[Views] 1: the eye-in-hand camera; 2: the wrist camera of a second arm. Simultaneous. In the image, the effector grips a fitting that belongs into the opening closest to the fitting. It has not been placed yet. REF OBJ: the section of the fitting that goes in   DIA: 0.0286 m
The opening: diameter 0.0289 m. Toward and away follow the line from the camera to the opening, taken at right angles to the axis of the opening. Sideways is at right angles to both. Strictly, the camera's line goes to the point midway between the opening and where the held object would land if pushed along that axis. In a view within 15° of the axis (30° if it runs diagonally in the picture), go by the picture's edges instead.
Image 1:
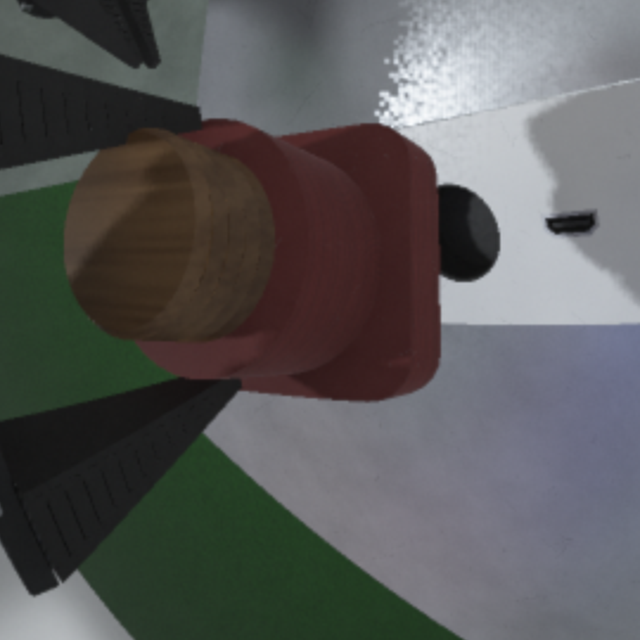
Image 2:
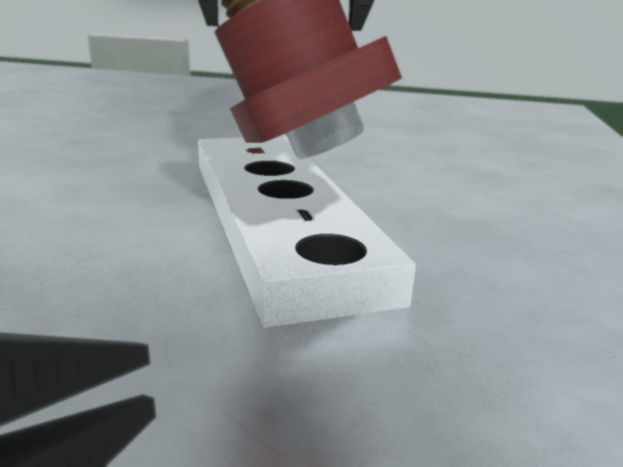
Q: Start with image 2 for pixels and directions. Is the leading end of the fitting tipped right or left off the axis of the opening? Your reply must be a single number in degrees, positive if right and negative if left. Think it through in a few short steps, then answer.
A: Leading end at (331, 144)
50 mm back along its center line: (277, 18)
If it were straight, that would be at (338, 4)
The difference has a component of 62.0 px left
At about 2.8 px/mm, that's 62.0 / 2.8 = 22.1 mm
Its tail end leans asin(22.1 / 50) = 26° that way, so its leading end points right
Answer: +26
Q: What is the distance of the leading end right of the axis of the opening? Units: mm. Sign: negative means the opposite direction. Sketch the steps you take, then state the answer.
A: Leading end at (331, 144), opening at (331, 248)
Gap along the axis ≈ 45.8 mm
Pushed straight in, it lands at (325, 250)
Its miss has a component of 5.5 px left
Scale that way ≈ 2.36 px/mm
Offset = 5.5 / 2.36 = 2.3 mm
Answer: -2.3
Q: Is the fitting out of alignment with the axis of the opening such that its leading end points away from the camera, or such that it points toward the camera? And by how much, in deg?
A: 8 deg toward
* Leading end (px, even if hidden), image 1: (346, 273)
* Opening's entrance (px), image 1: (454, 234)
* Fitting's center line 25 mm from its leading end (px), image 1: (289, 264)
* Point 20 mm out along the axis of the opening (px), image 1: (415, 254)
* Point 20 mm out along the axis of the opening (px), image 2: (333, 204)
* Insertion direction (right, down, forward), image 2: [-0.04, 0.91, 0.42]
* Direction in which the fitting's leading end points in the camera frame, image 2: [0.40, 0.88, 0.25]
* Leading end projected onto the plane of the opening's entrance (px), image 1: (448, 224)
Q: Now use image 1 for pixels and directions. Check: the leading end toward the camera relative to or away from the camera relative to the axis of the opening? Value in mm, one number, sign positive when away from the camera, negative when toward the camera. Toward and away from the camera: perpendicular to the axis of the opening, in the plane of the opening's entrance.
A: +0.4
